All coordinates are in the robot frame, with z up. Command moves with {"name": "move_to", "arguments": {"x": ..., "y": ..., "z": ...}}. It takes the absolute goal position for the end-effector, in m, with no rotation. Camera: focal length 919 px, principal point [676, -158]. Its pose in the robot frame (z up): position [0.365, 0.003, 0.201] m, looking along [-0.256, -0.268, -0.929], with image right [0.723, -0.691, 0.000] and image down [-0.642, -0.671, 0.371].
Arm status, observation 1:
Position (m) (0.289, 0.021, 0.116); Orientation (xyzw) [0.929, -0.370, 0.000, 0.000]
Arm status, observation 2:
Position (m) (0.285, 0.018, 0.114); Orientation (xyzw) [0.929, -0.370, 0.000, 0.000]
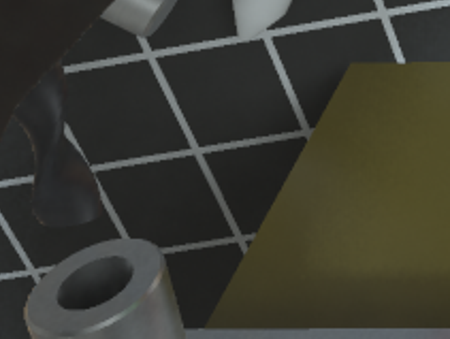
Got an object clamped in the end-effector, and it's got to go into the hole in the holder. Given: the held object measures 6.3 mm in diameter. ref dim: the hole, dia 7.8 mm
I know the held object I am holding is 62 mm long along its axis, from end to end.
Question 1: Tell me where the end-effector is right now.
(0.285, 0.018, 0.114)
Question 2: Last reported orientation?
[0.929, -0.370, 0.000, 0.000]
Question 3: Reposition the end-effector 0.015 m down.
{"name": "move_to", "arguments": {"x": 0.285, "y": 0.018, "z": 0.099}}
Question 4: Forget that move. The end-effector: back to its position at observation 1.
{"name": "move_to", "arguments": {"x": 0.289, "y": 0.021, "z": 0.116}}
